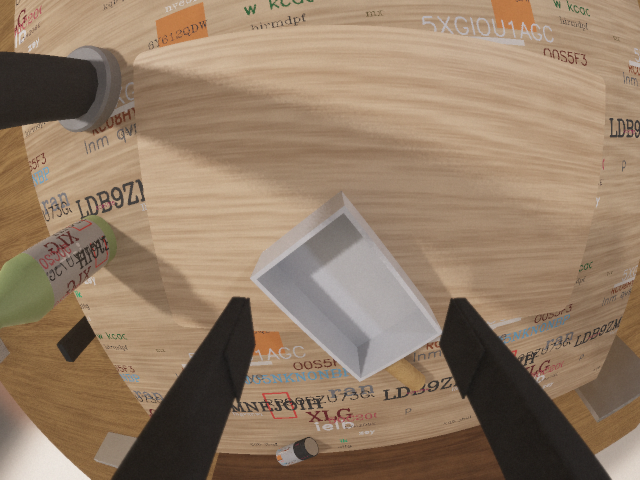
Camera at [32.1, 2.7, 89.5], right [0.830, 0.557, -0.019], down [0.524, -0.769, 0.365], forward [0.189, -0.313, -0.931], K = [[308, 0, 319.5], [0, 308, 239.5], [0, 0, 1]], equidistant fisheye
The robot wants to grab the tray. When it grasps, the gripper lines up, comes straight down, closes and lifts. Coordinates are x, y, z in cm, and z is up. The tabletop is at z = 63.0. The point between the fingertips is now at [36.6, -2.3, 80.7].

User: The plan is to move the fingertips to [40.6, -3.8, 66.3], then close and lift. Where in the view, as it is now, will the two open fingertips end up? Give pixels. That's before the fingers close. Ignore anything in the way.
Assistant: [323, 251] and [408, 252]

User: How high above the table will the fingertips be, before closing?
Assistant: 3.3 cm

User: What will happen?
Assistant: It's held firmly, and lifts cleanly.

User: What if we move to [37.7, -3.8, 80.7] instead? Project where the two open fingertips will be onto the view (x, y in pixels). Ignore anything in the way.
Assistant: [260, 358] and [436, 357]
